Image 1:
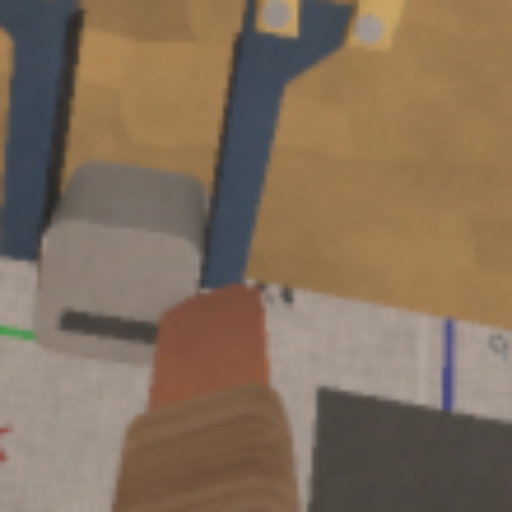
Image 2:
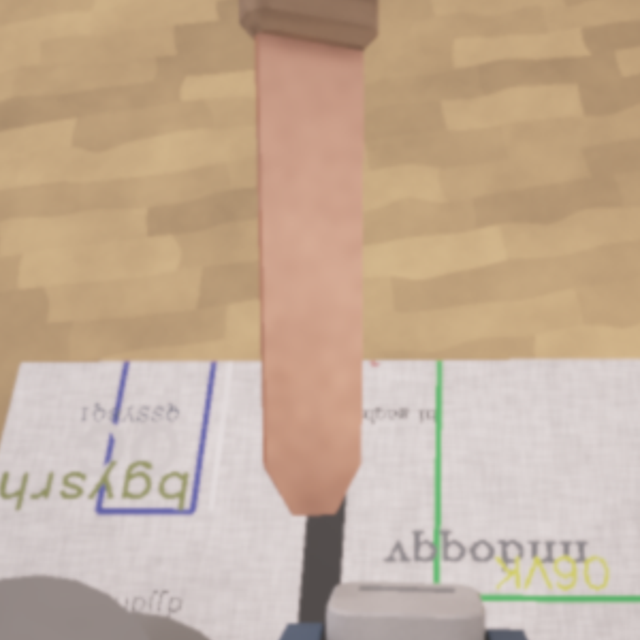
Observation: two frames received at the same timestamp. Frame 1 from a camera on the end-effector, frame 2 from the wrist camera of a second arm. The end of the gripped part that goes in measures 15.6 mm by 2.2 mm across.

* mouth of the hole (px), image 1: [110, 327]
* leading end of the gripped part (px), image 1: [212, 293]
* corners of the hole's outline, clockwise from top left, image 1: [59, 308], [164, 324], [161, 345], [57, 330]
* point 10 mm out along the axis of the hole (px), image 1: [105, 347]
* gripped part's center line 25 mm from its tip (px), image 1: [211, 336]
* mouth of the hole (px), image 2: [407, 589]
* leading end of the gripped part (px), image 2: [313, 514]
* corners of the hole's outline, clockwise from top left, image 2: [359, 585], [455, 588], [456, 593], [358, 590]
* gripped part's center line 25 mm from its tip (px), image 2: [312, 356]
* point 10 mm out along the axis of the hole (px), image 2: [409, 533]
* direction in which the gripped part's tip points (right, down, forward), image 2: [-0.02, 0.98, 0.20]
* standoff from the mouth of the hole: 15 mm
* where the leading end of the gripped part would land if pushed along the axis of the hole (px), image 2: [312, 604]
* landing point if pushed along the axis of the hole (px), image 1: [215, 266]
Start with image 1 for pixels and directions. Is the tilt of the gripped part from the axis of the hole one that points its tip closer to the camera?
no
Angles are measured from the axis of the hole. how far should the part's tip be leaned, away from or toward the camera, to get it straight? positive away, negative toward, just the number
-4°
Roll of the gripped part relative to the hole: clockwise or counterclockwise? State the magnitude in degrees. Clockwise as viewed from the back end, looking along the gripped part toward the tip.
25° counterclockwise
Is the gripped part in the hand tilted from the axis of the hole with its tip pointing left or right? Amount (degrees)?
1° left
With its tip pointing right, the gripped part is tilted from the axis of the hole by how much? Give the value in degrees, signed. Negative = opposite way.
-1
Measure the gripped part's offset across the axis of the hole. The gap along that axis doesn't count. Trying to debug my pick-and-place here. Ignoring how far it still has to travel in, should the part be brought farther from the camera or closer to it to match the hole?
Farther
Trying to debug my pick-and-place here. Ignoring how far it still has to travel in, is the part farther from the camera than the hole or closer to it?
Closer
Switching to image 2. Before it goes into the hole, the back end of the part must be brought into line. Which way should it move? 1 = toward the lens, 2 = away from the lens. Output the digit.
2
